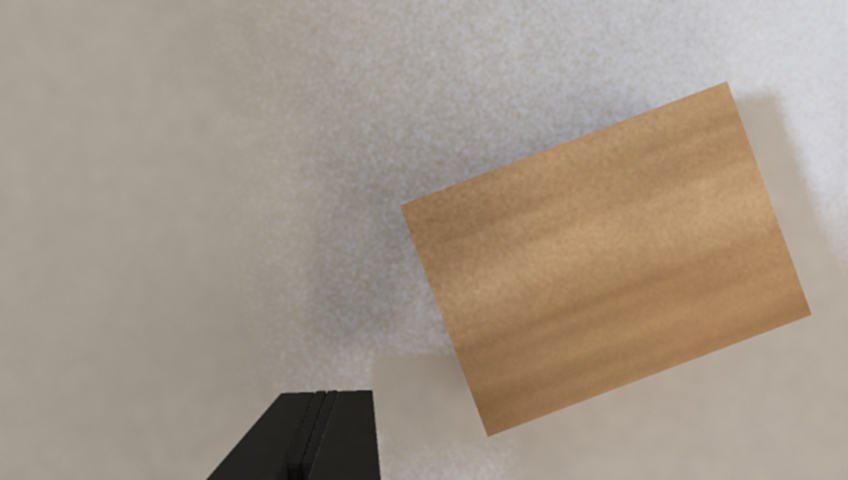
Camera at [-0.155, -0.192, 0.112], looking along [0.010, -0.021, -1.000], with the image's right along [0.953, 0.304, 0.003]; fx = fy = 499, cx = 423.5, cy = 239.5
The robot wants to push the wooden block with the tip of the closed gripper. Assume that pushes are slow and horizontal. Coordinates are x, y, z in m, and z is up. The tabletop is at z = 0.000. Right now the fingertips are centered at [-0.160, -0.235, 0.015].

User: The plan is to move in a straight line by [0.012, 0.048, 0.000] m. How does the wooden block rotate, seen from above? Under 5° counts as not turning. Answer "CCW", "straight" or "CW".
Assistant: CW

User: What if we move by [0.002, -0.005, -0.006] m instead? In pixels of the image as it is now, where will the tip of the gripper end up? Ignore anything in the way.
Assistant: [336, 441]
